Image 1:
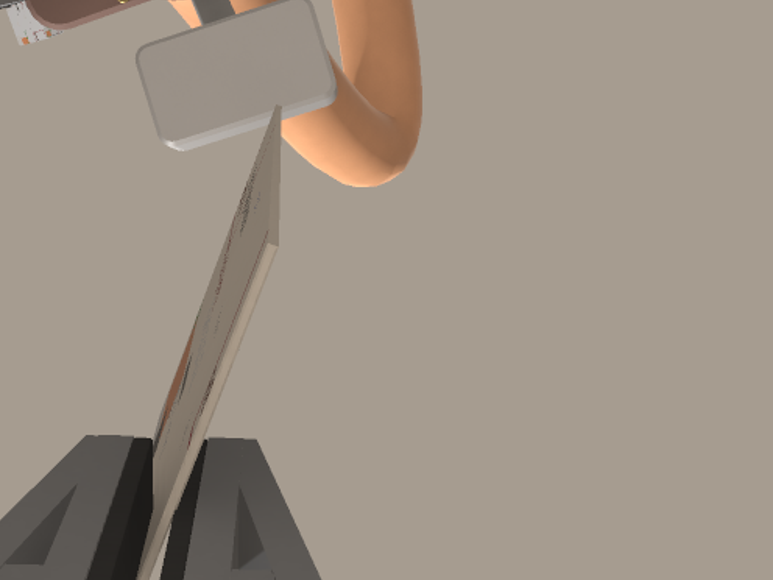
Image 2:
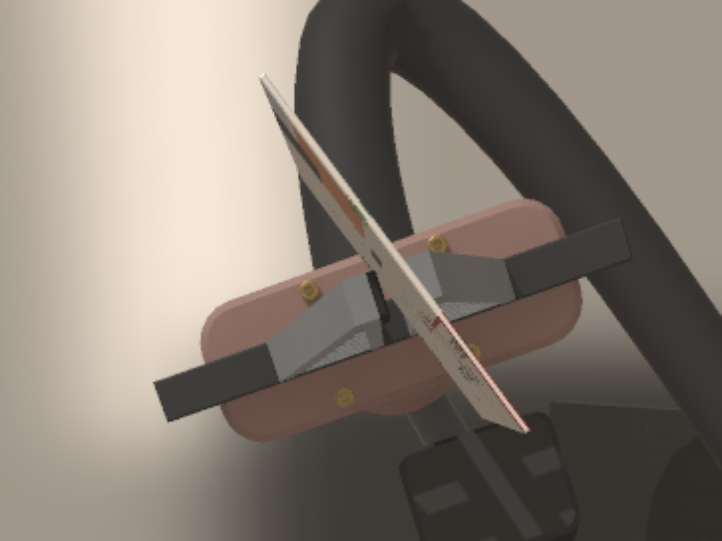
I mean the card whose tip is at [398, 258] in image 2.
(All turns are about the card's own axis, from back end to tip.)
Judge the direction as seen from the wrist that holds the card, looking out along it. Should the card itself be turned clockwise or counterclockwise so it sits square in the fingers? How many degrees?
counterclockwise, 20 degrees
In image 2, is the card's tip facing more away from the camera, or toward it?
toward
